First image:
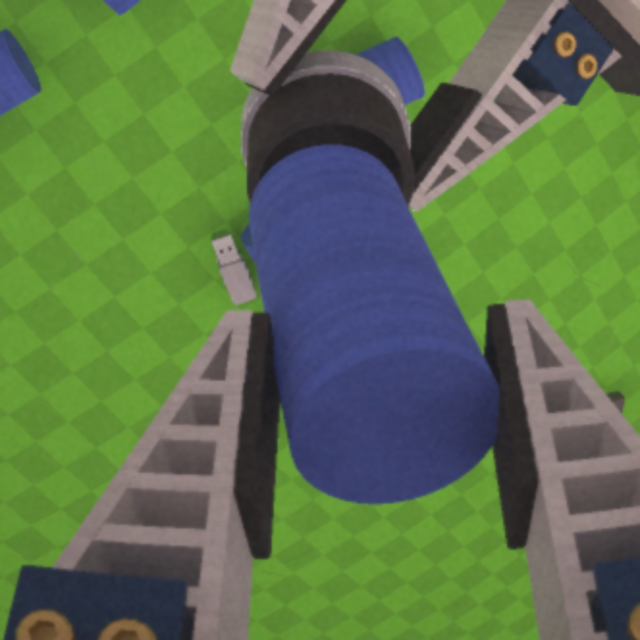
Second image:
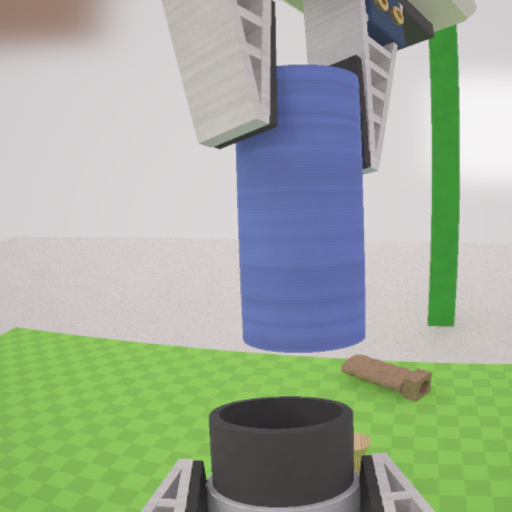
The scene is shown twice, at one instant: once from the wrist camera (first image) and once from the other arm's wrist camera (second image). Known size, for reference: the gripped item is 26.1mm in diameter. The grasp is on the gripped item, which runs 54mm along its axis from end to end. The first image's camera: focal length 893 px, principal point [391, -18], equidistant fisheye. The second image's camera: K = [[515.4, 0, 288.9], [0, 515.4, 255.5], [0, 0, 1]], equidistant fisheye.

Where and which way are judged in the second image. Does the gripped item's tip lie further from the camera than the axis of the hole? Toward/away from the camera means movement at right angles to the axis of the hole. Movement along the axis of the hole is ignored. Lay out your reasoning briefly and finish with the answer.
The second image: tip at [304, 336], hole at [280, 411]
The first image: tip at [326, 213], hole at [331, 186]
Let g be the gap along the axis, d the offset away from the second image's camera, and s the offset to the right in the second image
s ≈ 5.5 mm
In the second image it looks 15.8 mm out along the axis: 0.97 g + 0.25 d - 0.01 s = 15.8
In the first image it looks -1.4 mm across the axis (right is positive): -0.78 d - 0.63 s = -1.4
Solving: g = 17.0 mm, d = -2.6 mm
Answer: No
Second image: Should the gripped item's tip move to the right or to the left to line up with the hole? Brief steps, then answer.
Tip at [304, 336], hole at [280, 411]
Gap along the axis ≈ 17.0 mm
Pushed straight in, it lands at [306, 413]
Its miss has a component of 25.3 px to the right
Scale that way ≈ 4.58 px/mm
Offset = 25.3 / 4.58 = 5.5 mm
Answer: Left
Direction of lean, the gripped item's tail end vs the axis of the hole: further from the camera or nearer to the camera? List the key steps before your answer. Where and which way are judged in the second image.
If it were straight, the gripped item would be seen about 84° from end-on
It's seen about 76° from end-on
Its tail end leans 84 - 76 = 8° nearer to the camera, so its tip points further from the camera
Answer: Nearer
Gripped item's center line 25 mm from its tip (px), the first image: [353, 297]
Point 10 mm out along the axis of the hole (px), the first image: [335, 217]
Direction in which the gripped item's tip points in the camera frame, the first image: [-0.22, -0.26, 0.94]
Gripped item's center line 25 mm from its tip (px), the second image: [300, 218]
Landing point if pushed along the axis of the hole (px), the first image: [320, 161]
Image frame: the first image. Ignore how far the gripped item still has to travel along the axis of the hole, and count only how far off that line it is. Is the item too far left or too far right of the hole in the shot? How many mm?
Left, 1.5 mm
